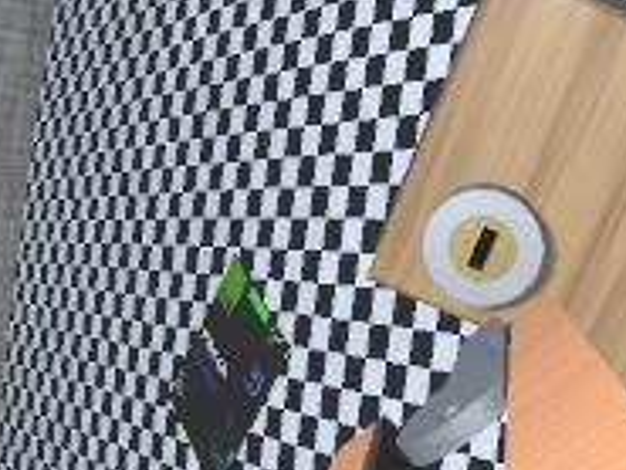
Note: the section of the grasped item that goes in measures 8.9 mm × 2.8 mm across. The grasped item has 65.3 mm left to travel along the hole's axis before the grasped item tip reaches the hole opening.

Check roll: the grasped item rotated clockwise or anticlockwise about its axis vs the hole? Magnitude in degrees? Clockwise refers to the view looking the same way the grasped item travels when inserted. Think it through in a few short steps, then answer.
Across its tip, its midline runs from (485, 323) to (495, 336)
Matched to the hole, that would run from (482, 326) to (498, 332)
So it's rolled about 29° clockwise
=> Clockwise, 29°

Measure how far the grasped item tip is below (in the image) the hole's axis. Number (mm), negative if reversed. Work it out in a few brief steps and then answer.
Tip at (490, 329), hole at (482, 249)
Gap along the axis ≈ 65.3 mm
Pushed straight in, it lands at (505, 233)
Its miss has a component of 16.1 px toward the top of the picture
Scale that way ≈ 4.49 px/mm
Offset = 16.1 / 4.49 = 3.6 mm
=> -3.6

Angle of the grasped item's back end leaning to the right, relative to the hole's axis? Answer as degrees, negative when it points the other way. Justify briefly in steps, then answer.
Tip at (490, 329)
30 mm back along its center line: (469, 392)
If it were straight, that would be at (479, 396)
The difference has a component of 10.5 px to the left
At about 7.07 px/mm, that's 10.5 / 7.07 = 1.5 mm
Its back end leans asin(1.5 / 30) = 3° that way, so its tip points to the right
=> -3

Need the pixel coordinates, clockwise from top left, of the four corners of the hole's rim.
(484, 225), (499, 232), (481, 271), (466, 265)

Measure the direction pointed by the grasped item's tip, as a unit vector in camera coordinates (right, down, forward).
[0.14, -0.41, 0.90]

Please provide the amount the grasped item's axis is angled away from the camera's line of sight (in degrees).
18°

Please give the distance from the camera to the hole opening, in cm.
26.7 cm
